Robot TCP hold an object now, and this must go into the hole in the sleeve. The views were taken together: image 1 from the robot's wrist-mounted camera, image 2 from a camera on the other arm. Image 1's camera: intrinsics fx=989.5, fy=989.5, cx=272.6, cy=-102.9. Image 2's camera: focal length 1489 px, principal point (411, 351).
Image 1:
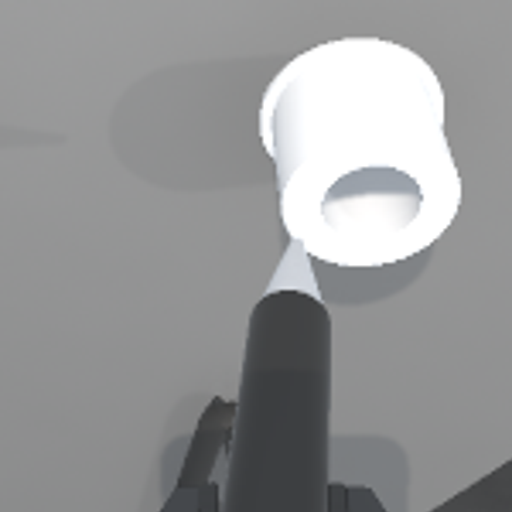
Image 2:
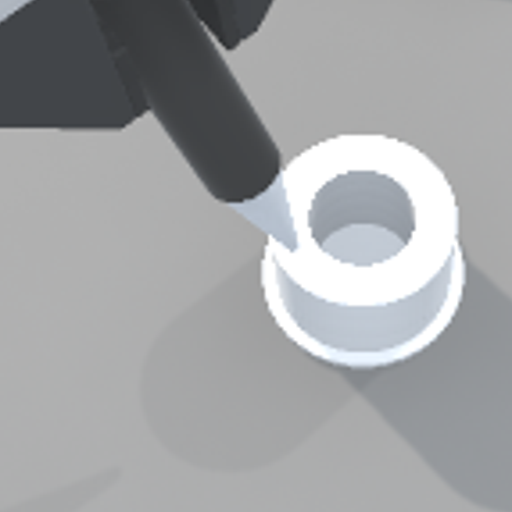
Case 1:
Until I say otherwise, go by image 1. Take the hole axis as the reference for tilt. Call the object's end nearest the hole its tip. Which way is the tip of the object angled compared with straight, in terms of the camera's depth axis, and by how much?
Away from the camera, 18°

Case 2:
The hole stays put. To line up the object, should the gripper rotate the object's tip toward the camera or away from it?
Rotate the tip 18° toward the camera.

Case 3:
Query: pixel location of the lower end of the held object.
(297, 242)

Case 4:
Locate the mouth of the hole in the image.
(371, 204)

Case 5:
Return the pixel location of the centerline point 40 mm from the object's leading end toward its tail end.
(280, 442)

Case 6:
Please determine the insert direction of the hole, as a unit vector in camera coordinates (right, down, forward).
[-0.08, -0.48, 0.87]

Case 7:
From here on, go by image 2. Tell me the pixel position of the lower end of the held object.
(293, 246)

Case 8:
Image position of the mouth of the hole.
(362, 217)

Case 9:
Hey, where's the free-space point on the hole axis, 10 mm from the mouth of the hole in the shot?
(361, 186)

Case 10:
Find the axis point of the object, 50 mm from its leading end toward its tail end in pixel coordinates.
(145, 21)

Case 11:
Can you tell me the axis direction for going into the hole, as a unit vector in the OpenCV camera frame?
[-0.02, 0.35, 0.93]

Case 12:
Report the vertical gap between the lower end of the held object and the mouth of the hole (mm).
6.6 mm

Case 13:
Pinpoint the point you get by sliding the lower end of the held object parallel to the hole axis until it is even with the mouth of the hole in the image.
(296, 265)

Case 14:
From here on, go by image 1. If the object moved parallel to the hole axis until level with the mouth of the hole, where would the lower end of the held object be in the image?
(292, 209)

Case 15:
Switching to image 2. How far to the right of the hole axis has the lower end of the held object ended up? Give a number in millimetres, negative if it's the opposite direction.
-10.2

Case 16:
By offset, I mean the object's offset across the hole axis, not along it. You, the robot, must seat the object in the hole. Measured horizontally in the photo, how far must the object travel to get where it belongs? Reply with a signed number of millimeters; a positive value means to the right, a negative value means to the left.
+10.2 mm
